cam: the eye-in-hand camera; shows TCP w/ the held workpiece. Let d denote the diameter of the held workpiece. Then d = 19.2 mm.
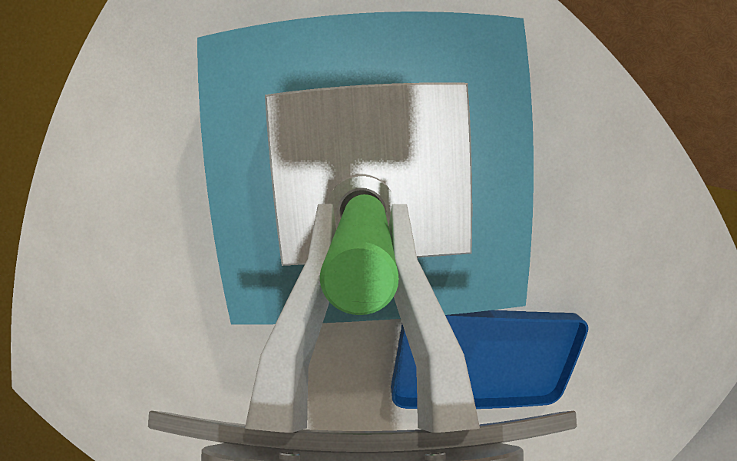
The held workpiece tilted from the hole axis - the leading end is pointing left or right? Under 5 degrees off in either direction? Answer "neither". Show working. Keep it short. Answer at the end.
Leading end at x=364, y=214
50 mm back along its center line: x=362, y=243
If it were straight, that would be at x=365, y=243
The difference has a component of 3.5 px left
At about 3.04 px/mm, that's 3.5 / 3.04 = 1.2 mm
Its tail end leans asin(1.2 / 50) = 1° that way, so its leading end points right
So: neither
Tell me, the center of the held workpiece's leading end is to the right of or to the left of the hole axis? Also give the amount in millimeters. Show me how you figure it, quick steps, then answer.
Leading end at x=364, y=214, hole at x=361, y=212
Gap along the axis ≈ 6.9 mm
Pushed straight in, it lands at x=364, y=211
Its miss has a component of 3.0 px right
Scale that way ≈ 2.07 px/mm
Offset = 3.0 / 2.07 = 1.4 mm
So: right, 1.4 mm
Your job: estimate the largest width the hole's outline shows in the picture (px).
44 px
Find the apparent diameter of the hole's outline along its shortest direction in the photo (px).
43 px
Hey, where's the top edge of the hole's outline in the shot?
x=361, y=190
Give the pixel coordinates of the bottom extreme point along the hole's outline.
x=361, y=233
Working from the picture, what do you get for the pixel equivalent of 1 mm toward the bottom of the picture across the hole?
2.0
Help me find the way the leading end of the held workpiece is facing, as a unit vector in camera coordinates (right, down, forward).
[0.02, -0.25, 0.97]
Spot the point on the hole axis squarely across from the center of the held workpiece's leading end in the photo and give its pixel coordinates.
x=361, y=215
